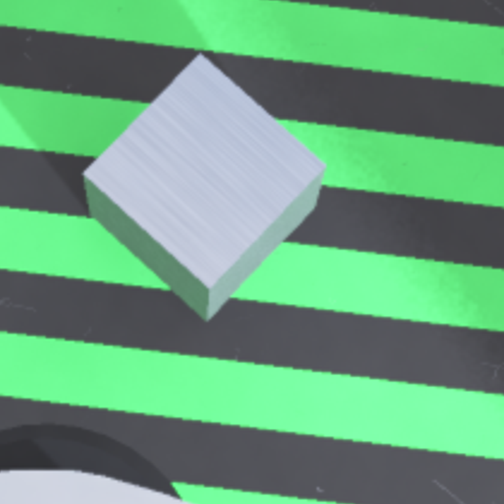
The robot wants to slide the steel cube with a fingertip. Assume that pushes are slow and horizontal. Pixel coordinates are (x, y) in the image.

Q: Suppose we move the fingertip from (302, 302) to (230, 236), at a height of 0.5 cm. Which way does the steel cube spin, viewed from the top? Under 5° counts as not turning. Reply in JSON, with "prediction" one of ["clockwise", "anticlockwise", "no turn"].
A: {"prediction": "no turn"}
